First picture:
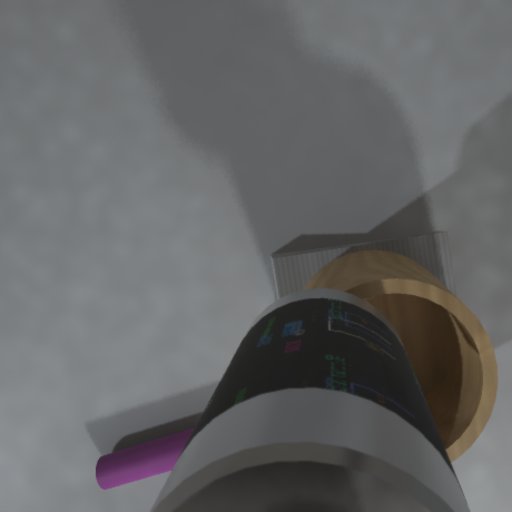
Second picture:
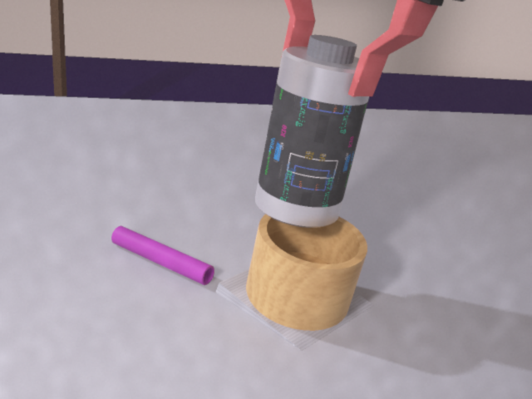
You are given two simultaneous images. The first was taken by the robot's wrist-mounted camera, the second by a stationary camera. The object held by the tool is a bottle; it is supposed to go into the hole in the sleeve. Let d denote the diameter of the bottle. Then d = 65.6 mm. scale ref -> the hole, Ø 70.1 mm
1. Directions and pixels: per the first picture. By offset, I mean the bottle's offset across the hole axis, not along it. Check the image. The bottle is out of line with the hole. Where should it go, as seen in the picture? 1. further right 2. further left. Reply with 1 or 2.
1

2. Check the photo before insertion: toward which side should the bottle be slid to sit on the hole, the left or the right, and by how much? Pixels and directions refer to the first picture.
The right, 26.2 mm

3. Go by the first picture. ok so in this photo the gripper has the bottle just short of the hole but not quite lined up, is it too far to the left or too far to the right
too far to the left

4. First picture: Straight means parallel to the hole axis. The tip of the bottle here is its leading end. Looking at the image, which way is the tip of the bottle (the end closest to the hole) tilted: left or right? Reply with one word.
right

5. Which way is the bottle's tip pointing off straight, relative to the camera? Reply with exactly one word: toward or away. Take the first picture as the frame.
away

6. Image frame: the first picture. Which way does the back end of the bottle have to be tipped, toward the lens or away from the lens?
Away from the lens

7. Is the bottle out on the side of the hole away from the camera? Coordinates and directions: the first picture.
No

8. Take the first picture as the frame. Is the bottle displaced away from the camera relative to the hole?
No
